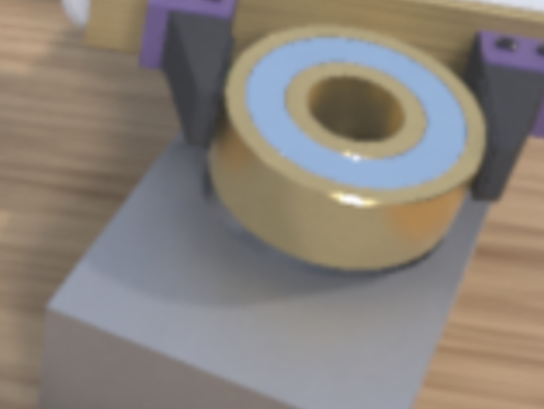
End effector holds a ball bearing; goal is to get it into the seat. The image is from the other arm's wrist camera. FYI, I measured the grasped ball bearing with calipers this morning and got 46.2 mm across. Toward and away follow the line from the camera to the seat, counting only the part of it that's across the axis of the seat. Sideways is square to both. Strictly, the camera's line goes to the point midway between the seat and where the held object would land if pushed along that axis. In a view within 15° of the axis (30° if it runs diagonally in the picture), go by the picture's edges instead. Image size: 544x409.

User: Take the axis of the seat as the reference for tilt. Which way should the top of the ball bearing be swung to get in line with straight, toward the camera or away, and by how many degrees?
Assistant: Away from the camera, 6.8°
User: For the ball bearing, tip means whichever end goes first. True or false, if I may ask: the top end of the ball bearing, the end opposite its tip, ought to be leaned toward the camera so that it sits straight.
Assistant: False
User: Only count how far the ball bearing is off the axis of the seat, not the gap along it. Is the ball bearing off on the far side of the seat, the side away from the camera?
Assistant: No
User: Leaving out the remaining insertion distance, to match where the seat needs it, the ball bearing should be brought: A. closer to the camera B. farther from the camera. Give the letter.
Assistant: B
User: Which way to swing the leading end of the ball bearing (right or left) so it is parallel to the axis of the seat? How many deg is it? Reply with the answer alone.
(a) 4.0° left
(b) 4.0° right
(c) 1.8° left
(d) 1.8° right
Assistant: b
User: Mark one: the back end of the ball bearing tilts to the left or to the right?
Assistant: right
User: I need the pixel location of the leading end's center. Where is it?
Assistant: (331, 174)
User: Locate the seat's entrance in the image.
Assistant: (323, 195)
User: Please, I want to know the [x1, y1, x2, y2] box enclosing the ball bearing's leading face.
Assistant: [208, 91, 454, 268]
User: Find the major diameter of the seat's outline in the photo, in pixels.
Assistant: 249 px
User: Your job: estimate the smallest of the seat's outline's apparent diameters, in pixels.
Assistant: 146 px
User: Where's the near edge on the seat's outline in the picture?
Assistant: (303, 271)
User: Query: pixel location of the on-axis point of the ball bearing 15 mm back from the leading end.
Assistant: (352, 116)
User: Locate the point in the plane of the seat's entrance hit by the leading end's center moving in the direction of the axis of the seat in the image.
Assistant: (323, 205)
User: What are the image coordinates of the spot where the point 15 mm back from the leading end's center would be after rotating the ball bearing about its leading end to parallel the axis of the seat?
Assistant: (348, 108)
